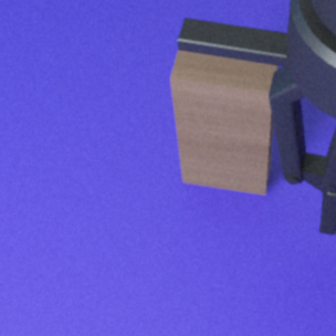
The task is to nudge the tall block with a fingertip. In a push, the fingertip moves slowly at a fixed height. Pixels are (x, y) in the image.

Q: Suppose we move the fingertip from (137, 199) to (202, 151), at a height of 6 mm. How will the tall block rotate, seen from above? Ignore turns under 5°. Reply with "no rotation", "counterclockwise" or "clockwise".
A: clockwise
